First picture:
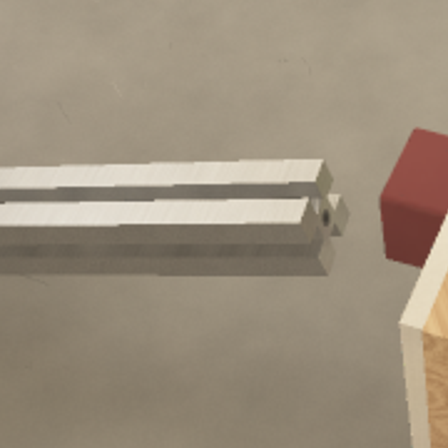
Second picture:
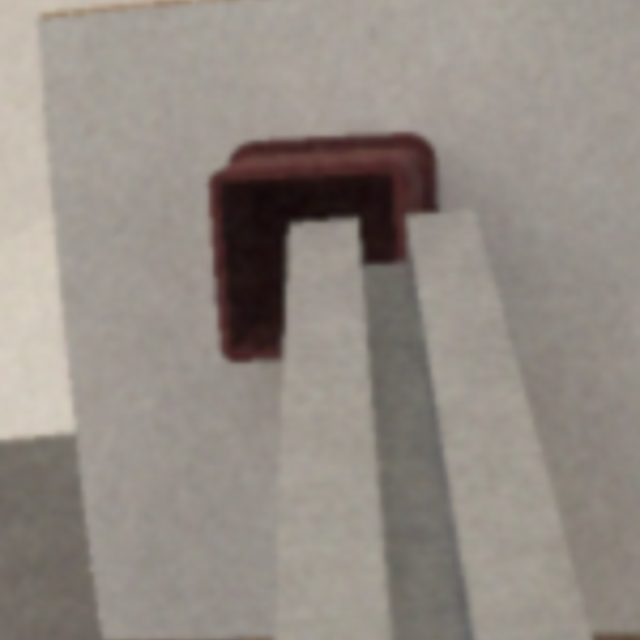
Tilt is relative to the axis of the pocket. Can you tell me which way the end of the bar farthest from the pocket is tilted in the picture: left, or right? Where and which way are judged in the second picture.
Right

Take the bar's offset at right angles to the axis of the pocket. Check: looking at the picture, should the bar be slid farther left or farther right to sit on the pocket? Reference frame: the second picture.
Farther left

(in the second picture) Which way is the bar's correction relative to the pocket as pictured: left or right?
Left

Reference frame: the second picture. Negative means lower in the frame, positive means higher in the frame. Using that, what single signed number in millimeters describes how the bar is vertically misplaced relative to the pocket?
-2.1 mm

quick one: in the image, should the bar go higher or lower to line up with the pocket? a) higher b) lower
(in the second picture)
a

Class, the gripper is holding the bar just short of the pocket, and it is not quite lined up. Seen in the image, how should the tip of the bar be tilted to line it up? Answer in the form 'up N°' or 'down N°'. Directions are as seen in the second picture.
down 13.3°
